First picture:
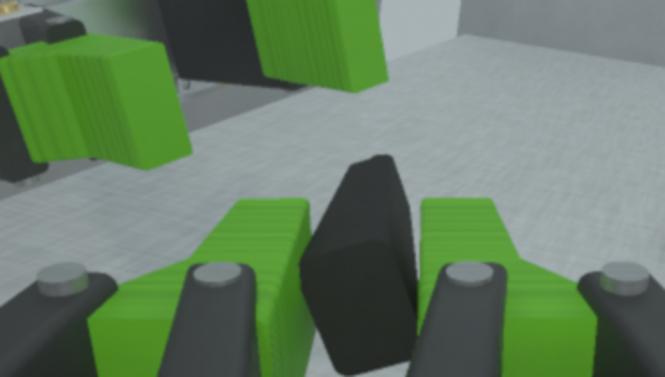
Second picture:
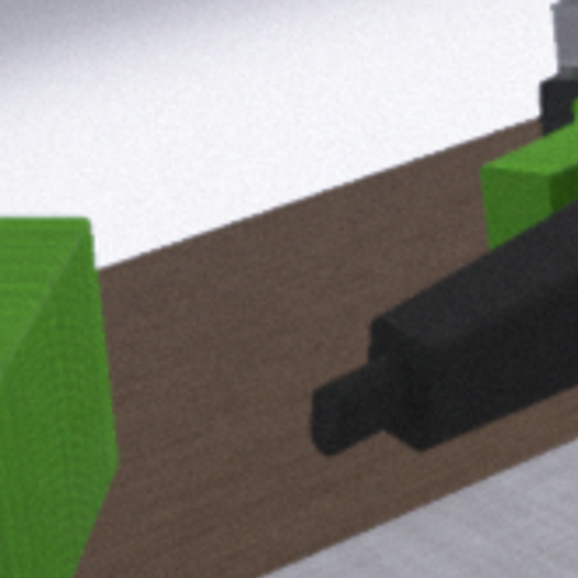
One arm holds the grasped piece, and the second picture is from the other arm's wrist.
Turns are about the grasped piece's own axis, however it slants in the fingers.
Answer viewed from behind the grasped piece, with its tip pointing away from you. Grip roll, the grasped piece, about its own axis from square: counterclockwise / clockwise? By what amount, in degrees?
Counterclockwise, 17°
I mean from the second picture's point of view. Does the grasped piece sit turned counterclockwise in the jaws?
No
